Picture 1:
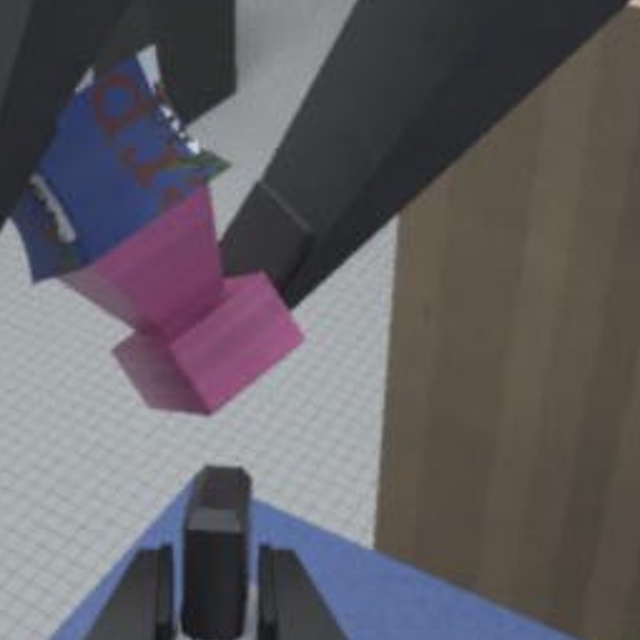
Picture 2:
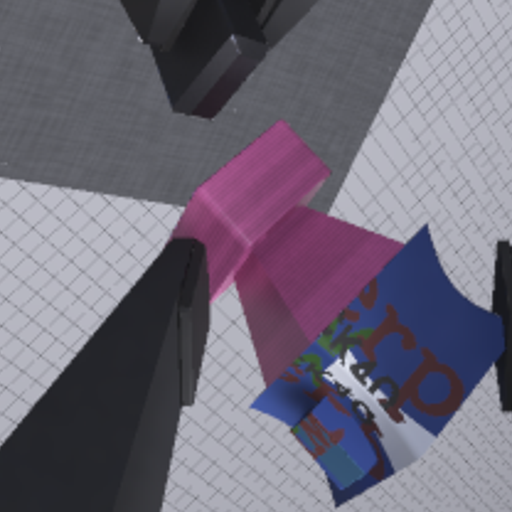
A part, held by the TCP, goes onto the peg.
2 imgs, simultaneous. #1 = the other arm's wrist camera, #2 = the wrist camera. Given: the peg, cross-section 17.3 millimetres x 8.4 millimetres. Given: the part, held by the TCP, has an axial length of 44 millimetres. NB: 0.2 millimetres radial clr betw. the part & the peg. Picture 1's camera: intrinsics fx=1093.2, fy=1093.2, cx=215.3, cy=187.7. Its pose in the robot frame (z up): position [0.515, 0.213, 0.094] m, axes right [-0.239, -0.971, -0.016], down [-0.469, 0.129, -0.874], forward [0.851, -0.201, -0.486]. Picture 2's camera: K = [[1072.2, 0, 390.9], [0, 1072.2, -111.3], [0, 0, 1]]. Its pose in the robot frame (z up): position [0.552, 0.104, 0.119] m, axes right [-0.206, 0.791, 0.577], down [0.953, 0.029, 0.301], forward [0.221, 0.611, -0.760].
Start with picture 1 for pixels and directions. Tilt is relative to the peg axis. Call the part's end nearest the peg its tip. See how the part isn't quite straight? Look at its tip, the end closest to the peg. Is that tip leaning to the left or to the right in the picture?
Right
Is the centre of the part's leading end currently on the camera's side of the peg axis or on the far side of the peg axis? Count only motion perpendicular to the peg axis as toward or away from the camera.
Far side
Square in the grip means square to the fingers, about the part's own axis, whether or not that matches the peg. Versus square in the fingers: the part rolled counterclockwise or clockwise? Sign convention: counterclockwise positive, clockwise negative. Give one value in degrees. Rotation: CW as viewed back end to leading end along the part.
-27
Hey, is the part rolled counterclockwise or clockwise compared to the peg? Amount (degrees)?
Counterclockwise, 32 degrees
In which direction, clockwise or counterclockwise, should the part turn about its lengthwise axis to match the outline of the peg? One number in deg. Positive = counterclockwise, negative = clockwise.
-32
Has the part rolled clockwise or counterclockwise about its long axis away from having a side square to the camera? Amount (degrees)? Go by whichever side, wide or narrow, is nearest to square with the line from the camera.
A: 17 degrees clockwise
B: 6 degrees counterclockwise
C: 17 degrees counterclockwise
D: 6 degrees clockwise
C
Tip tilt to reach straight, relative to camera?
4° away from the camera.
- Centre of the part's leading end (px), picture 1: x=223, y=375
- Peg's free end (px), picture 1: x=219, y=486
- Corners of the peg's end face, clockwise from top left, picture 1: x=204, y=463, x=242, y=465, x=235, y=512, x=193, y=509
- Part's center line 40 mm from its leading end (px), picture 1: x=68, y=141
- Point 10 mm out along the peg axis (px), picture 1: x=220, y=417
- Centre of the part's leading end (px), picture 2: x=219, y=188
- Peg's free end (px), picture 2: x=225, y=88
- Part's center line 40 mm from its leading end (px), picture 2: x=406, y=395
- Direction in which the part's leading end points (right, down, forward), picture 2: [-0.70, -0.68, 0.22]
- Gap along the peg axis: 12.9 mm
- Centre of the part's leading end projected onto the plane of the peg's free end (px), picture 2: x=195, y=125
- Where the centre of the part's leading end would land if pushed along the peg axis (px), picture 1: x=222, y=460
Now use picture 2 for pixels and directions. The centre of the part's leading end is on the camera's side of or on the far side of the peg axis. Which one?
Far side
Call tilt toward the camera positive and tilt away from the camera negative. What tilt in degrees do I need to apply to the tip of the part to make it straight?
-28°
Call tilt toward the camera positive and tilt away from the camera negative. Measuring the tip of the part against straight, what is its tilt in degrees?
+28°
